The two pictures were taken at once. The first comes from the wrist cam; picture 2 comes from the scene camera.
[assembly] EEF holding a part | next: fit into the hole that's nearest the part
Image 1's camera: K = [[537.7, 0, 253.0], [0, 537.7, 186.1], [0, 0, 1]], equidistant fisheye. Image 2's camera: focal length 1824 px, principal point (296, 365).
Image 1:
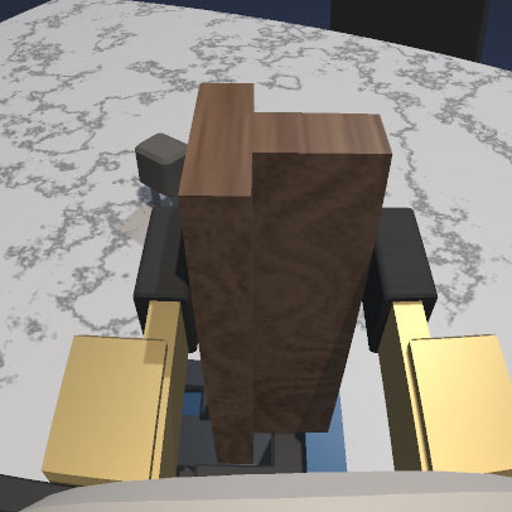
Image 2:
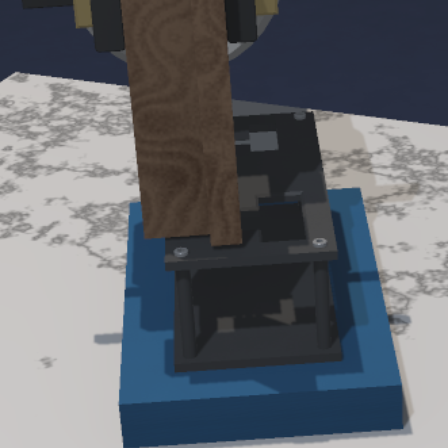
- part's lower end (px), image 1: (273, 415)
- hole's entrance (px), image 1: (209, 438)
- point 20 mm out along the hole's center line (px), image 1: (203, 406)
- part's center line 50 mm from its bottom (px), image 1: (279, 322)
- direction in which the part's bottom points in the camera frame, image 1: [0.00, 0.77, 0.64]
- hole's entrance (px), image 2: (249, 218)
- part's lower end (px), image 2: (192, 228)
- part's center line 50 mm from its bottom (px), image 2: (180, 87)
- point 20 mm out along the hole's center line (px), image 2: (245, 164)
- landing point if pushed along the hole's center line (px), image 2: (193, 231)
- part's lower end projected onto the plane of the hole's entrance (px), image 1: (273, 417)
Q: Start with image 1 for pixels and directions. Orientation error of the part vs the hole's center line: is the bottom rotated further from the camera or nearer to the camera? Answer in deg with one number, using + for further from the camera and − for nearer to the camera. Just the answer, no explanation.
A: 3.5
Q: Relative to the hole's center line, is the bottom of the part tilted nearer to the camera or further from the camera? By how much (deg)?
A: further, 3.5°
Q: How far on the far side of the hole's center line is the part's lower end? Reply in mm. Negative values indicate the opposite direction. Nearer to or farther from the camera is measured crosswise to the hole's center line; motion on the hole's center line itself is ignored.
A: 6.5
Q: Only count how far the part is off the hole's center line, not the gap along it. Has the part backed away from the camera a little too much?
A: Yes
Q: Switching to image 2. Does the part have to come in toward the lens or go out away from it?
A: out
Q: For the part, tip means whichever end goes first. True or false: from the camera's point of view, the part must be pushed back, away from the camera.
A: True
